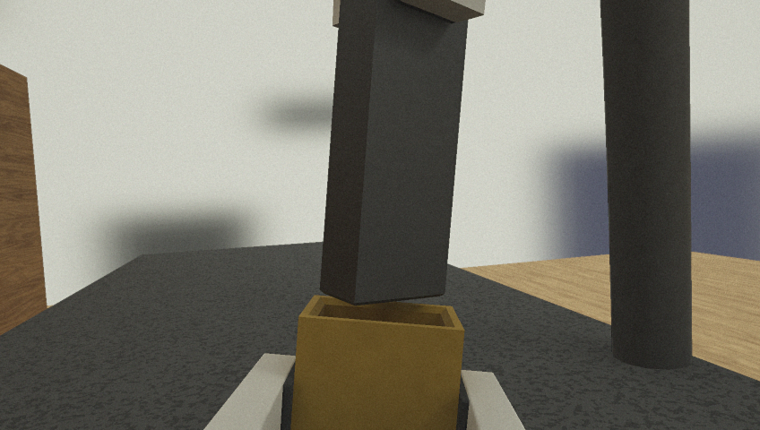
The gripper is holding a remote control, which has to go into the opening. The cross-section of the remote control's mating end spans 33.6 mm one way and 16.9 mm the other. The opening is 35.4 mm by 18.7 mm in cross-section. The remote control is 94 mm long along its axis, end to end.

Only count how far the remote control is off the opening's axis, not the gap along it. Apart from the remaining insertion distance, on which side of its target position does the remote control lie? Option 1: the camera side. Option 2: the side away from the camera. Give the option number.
2
